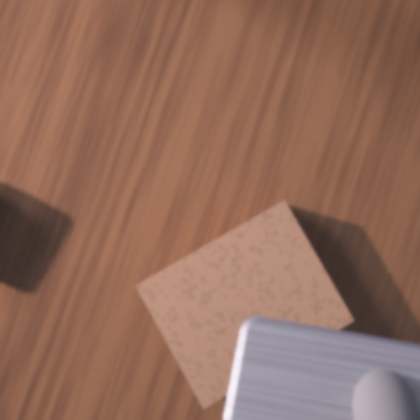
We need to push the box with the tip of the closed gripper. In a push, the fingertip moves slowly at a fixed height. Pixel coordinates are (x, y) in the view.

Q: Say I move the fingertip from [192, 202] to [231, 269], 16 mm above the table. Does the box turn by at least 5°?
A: No.
